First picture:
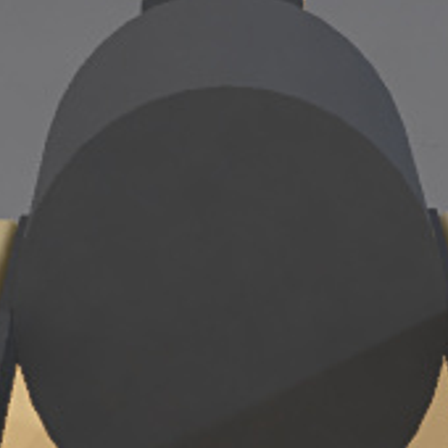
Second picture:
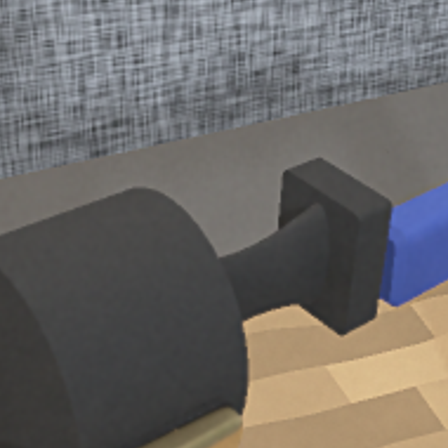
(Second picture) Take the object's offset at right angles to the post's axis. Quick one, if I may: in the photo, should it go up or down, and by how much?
Down, 7.6 mm
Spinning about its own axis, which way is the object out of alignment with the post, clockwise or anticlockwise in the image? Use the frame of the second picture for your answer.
It's out clockwise.
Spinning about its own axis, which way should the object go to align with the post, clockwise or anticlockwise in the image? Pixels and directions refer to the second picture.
It should go anticlockwise.
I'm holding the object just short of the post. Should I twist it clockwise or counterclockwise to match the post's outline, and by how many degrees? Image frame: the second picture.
Counterclockwise, 3 degrees.
